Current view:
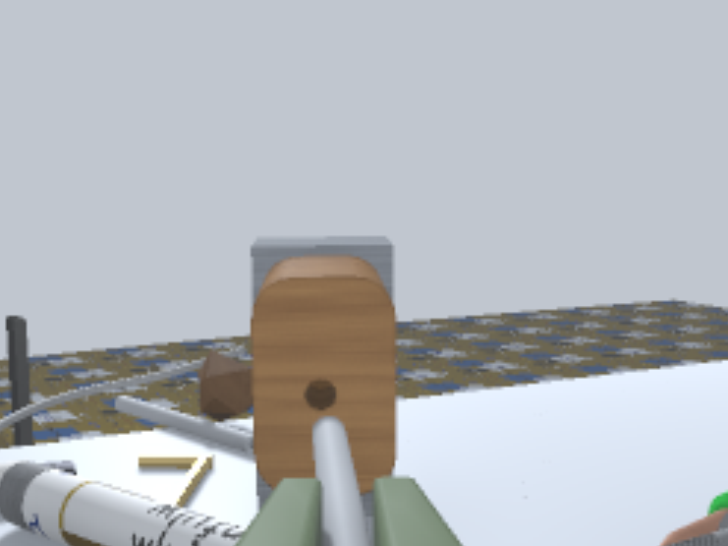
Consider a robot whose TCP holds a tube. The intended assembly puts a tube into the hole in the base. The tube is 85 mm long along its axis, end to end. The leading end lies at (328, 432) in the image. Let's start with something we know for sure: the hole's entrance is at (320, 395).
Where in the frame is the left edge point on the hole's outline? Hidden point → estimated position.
(305, 395)
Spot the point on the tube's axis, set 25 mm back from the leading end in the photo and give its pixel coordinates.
(333, 462)
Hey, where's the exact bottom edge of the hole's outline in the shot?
(320, 410)
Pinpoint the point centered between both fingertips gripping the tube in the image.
(347, 522)
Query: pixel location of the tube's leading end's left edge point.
(312, 432)
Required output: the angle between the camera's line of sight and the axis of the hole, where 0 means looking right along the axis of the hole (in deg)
11
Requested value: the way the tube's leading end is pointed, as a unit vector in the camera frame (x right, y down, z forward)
[-0.01, -0.19, 0.98]
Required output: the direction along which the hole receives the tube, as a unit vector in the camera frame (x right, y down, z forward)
[0.01, -0.22, 0.98]
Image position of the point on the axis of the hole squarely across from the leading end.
(320, 432)
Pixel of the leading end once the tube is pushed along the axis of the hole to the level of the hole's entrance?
(327, 395)
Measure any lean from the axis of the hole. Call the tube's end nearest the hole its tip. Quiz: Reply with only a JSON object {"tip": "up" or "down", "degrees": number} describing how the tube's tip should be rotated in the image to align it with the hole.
{"tip": "up", "degrees": 2}
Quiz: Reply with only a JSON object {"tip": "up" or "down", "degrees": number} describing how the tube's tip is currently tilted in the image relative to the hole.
{"tip": "down", "degrees": 2}
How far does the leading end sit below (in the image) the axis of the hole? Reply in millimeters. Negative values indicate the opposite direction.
0.0
